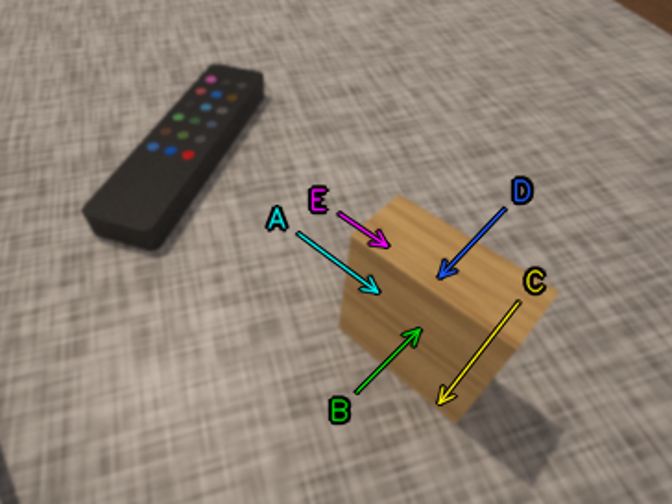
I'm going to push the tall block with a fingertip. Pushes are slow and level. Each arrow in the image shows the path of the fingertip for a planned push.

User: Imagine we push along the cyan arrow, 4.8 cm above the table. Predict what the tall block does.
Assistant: It slides, and turns counterclockwise by about 5° (seen from above).

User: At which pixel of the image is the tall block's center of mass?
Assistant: (428, 313)

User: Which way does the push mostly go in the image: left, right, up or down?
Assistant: right

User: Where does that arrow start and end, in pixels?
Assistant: From (298, 233) to (377, 291)
